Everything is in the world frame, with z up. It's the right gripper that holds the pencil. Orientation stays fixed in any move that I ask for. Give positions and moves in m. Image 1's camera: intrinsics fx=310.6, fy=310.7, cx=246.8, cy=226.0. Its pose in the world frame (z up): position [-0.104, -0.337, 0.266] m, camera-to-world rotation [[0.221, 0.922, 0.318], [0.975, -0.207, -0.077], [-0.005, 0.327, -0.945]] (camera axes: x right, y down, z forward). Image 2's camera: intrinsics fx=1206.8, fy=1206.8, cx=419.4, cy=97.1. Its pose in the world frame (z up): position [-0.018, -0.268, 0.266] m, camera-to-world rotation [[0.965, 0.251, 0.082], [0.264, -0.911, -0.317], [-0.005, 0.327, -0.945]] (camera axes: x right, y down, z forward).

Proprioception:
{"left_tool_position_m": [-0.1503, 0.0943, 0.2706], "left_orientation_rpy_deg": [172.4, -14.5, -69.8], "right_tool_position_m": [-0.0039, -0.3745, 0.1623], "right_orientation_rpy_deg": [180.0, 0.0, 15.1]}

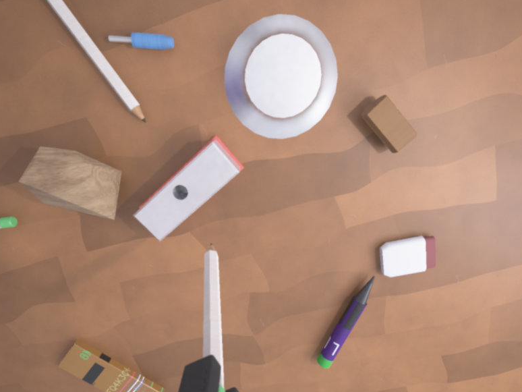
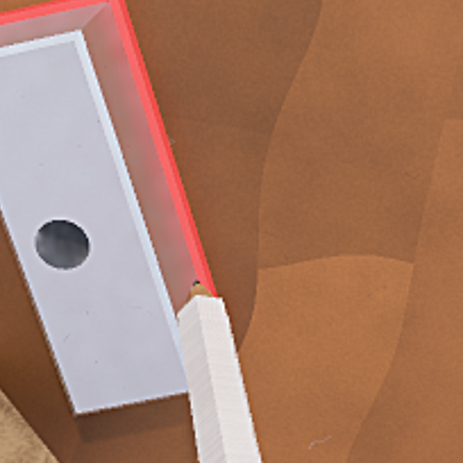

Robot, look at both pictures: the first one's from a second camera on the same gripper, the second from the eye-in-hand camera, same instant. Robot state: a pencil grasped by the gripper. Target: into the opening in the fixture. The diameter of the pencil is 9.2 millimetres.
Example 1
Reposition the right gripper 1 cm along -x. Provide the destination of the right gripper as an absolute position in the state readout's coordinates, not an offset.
[-0.0139, -0.3745, 0.1623]
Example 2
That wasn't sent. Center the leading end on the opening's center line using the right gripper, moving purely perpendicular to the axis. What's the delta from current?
[-0.0325, -0.0206, 0.0000]
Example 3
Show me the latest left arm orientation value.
[172.4, -14.5, -69.8]
